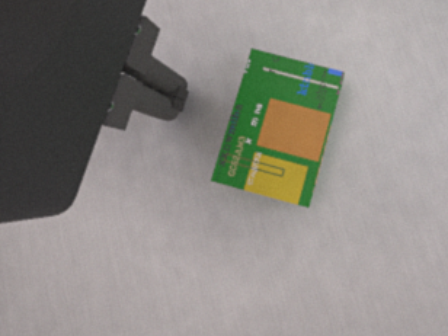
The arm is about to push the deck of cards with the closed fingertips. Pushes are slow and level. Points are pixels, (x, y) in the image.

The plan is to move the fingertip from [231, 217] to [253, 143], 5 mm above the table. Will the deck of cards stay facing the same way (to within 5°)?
No.
